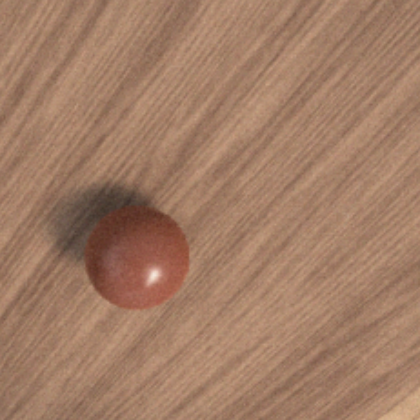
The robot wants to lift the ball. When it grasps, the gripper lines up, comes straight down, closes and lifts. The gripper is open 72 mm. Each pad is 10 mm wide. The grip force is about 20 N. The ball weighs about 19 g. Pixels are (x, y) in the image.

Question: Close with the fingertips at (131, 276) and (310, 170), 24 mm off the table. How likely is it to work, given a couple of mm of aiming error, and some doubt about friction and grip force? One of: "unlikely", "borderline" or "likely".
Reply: unlikely
